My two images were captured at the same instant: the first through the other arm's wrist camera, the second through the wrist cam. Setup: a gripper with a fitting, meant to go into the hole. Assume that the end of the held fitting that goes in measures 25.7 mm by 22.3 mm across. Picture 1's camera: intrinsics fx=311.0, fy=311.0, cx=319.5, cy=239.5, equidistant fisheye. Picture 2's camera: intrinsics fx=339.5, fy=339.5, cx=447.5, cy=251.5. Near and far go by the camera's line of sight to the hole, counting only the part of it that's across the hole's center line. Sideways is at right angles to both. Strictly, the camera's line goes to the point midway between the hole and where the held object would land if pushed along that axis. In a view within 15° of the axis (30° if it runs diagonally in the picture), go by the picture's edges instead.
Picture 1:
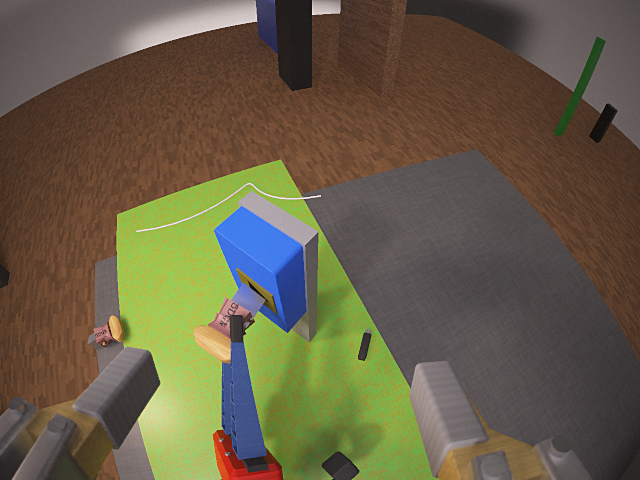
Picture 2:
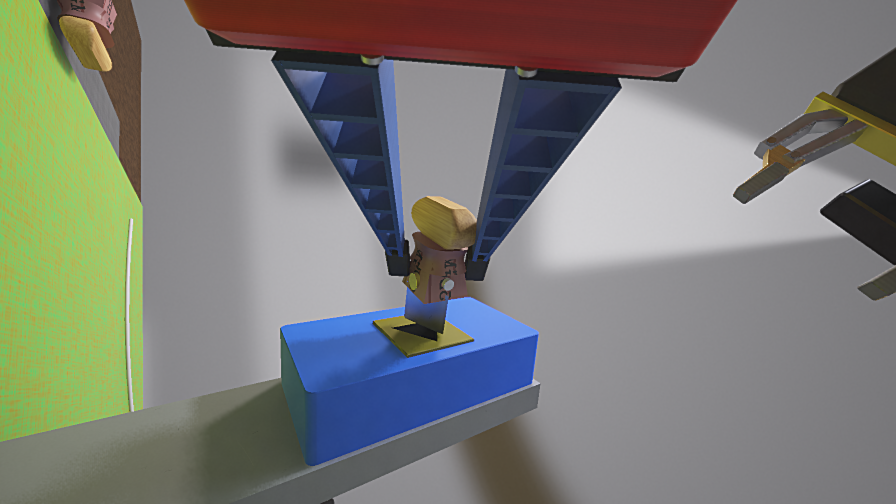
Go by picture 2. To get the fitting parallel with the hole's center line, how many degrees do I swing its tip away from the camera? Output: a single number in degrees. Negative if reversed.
-9

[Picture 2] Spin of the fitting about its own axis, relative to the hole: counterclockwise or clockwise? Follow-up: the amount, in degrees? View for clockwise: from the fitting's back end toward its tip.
Clockwise, 2°

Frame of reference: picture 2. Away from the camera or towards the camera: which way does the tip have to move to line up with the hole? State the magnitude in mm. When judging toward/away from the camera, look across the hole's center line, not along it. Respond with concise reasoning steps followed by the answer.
Picture 2: tip at [429, 320], hole at [421, 329]
Picture 1: tip at [252, 292], hole at [256, 292]
Let g be the gap along the axis, d the offset away from picture 2's camera, and s the offset to the right in picture 2
s ≈ 4.4 mm
In picture 2 it looks 4.7 mm out along the axis: 0.91 g + 0.41 d - 0.01 s = 4.7
In picture 1 it looks -2.7 mm across the axis (right is positive): -0.99 d + 0.11 s = -2.7
Solving: g = 3.8 mm, d = 3.2 mm
=> Towards, 3.2 mm

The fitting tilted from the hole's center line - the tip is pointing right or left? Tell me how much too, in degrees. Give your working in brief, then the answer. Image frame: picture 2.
Tip at [429, 320]
50 mm back along its center line: [441, 237]
If it were straight, that would be at [435, 233]
The difference has a component of 5.5 px right
At about 1.89 px/mm, that's 5.5 / 1.89 = 2.9 mm
Its back end leans asin(2.9 / 50) = 3° that way, so its tip points left
=> Left, 3°

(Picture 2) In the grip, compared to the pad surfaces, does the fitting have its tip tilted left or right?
Left

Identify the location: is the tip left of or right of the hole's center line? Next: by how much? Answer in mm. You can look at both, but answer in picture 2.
Right, 4.4 mm
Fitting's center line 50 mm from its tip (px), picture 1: [221, 336]
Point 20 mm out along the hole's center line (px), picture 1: [242, 307]
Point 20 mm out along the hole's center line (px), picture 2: [423, 294]
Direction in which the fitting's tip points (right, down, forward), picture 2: [-0.13, 0.93, 0.33]
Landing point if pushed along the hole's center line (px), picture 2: [429, 327]
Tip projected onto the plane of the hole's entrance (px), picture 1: [255, 289]
